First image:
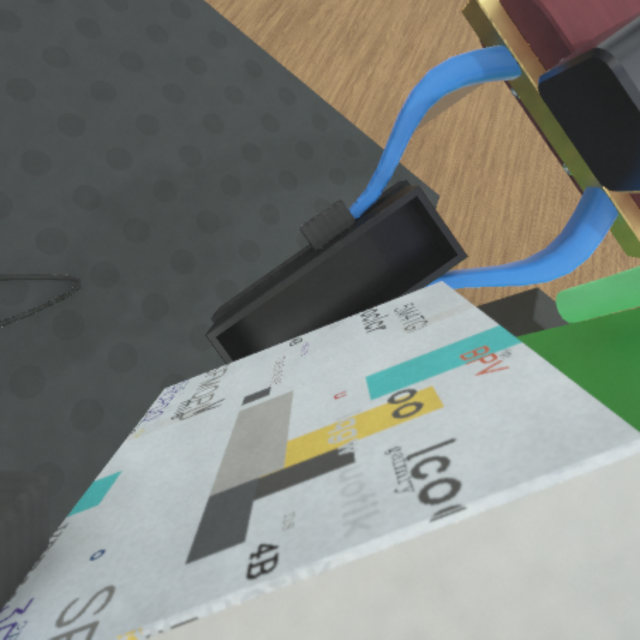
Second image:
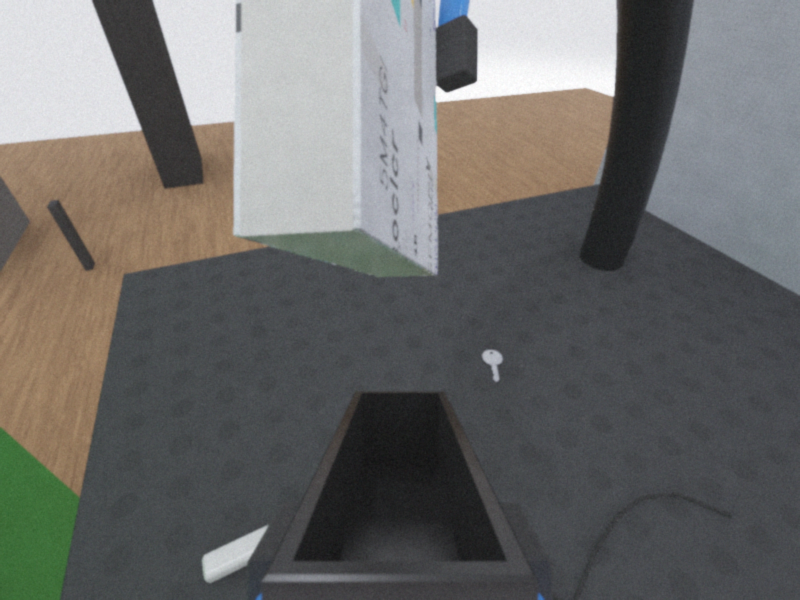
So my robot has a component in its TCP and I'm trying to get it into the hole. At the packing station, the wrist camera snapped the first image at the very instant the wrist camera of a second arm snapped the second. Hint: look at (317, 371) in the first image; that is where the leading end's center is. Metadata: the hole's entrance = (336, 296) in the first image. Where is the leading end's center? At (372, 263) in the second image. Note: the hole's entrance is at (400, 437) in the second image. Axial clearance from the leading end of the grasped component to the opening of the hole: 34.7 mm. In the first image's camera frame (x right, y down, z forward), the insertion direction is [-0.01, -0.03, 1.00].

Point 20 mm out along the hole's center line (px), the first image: (340, 309)
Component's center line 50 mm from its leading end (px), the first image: (316, 478)
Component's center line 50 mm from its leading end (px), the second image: (372, 42)
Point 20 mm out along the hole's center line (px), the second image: (400, 333)
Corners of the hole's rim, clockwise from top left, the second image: (361, 393), (438, 393), (507, 561), (292, 561)
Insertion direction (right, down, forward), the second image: [0.00, 1.00, 0.00]
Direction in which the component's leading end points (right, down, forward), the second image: [0.00, 1.00, -0.03]
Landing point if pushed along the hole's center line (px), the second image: (372, 418)
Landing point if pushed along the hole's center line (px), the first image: (315, 335)
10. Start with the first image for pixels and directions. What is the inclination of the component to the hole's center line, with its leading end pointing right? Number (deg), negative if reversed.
1
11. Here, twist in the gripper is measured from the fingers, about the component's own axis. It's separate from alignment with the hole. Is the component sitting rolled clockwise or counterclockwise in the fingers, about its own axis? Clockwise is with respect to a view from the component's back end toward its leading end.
Counterclockwise
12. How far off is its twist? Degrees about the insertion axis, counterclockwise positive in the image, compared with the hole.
-14
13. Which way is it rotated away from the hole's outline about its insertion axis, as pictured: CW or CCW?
CW
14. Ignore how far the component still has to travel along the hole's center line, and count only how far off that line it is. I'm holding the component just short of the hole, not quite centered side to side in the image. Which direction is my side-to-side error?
Leftward.
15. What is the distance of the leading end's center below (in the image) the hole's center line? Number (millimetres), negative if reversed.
12
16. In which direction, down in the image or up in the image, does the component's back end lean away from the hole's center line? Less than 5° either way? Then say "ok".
ok
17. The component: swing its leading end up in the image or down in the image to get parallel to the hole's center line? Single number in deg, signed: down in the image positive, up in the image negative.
1
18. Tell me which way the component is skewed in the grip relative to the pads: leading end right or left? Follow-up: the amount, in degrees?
Right, 1°
